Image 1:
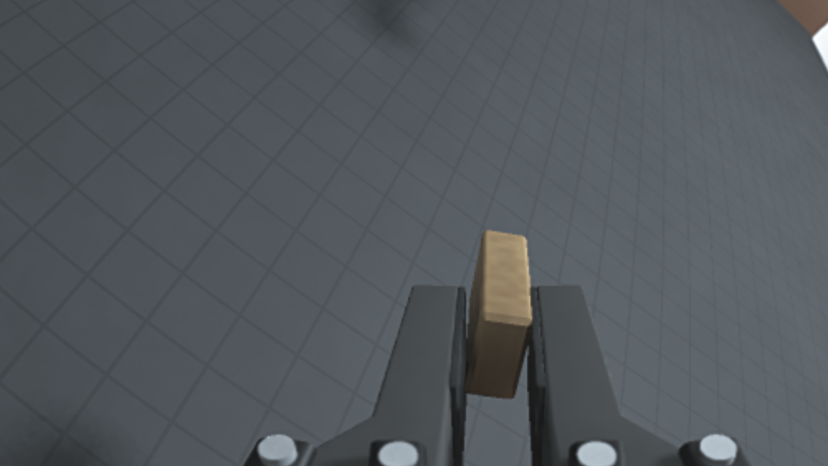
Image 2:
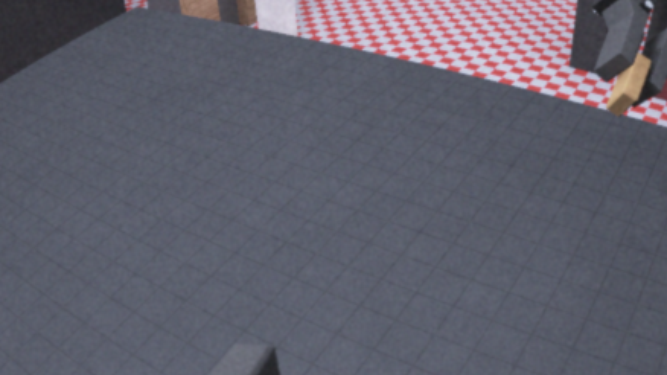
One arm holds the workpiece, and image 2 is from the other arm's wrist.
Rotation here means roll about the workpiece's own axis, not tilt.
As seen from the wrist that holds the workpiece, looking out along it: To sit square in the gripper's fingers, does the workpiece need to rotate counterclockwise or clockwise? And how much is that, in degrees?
counterclockwise, 10°
